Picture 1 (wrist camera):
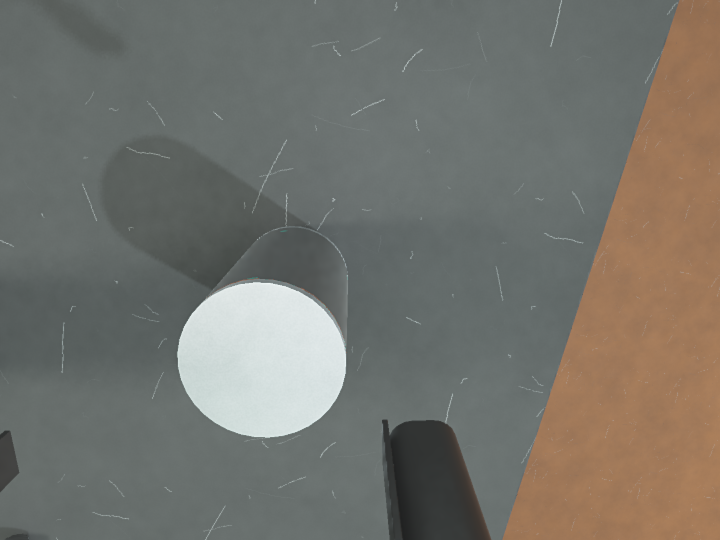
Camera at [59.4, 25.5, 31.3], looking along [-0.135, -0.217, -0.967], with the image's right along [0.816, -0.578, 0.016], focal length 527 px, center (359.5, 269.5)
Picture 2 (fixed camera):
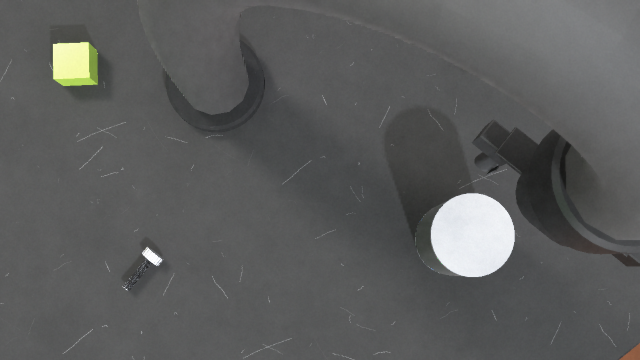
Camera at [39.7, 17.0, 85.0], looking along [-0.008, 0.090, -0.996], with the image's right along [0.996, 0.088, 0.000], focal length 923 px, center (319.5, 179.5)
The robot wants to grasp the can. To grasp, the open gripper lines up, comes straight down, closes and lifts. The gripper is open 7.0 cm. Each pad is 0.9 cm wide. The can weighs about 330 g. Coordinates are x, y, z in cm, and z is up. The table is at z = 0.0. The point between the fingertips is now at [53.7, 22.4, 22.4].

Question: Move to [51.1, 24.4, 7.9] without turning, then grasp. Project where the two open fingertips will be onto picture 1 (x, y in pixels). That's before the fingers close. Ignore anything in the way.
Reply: [139, 262] and [293, 258]

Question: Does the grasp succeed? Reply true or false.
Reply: false

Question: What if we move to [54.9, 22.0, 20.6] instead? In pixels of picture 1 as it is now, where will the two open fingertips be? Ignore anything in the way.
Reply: [119, 384] and [433, 375]

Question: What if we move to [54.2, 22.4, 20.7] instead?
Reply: [80, 394] and [397, 385]
